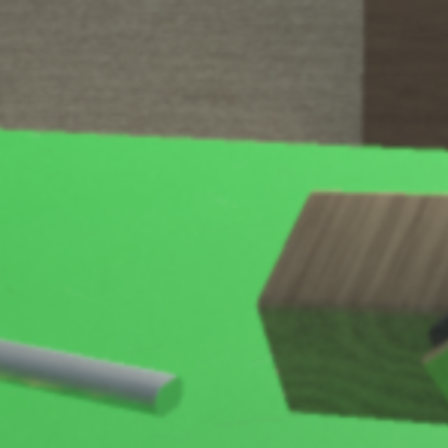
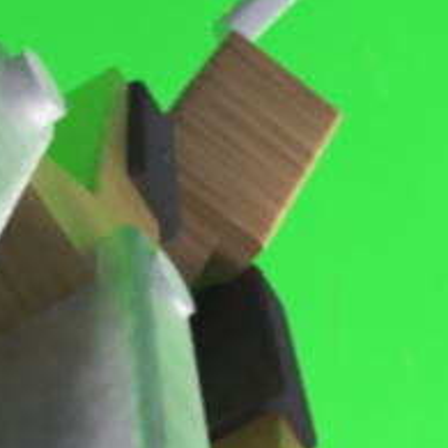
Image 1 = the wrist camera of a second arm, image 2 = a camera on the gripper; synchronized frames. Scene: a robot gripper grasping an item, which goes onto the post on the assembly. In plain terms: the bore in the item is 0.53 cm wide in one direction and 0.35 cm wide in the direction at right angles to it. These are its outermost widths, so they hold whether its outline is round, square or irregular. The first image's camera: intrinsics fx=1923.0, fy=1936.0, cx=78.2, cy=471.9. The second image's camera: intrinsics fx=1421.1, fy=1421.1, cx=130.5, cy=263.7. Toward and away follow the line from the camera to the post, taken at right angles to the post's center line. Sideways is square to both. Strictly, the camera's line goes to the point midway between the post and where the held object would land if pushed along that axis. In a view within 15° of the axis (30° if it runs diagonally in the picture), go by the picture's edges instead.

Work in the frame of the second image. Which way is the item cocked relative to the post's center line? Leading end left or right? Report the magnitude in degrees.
7° left
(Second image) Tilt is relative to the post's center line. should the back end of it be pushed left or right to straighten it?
left
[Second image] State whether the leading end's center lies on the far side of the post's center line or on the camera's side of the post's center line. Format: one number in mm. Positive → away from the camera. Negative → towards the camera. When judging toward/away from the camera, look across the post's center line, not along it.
-7.1
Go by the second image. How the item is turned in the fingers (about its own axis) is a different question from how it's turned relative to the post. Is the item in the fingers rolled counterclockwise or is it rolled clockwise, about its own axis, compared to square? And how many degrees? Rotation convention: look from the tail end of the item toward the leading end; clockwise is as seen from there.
23° counterclockwise
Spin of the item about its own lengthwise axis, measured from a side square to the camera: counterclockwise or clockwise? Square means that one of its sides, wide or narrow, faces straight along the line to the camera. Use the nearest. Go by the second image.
clockwise
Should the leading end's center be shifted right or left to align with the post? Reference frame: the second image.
left
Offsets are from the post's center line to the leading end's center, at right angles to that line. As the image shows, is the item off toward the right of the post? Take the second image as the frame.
Yes
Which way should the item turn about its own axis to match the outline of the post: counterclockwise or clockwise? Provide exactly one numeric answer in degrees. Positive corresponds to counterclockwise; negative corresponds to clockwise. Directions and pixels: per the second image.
-22
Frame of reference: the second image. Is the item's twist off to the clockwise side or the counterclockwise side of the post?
counterclockwise
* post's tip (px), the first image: (169, 396)
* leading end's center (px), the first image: (299, 301)
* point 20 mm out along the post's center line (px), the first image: (364, 437)
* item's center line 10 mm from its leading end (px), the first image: (405, 307)
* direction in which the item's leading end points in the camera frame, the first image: [-0.88, -0.09, 0.47]
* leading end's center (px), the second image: (259, 103)
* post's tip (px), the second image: (226, 38)
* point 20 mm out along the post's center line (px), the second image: (137, 126)
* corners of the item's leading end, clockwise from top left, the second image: (234, 25), (346, 113), (282, 176), (177, 94)
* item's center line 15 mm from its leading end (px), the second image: (205, 186)
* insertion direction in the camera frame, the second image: [0.55, -0.59, 0.59]
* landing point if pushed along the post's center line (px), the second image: (305, 55)
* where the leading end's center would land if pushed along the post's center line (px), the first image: (194, 283)
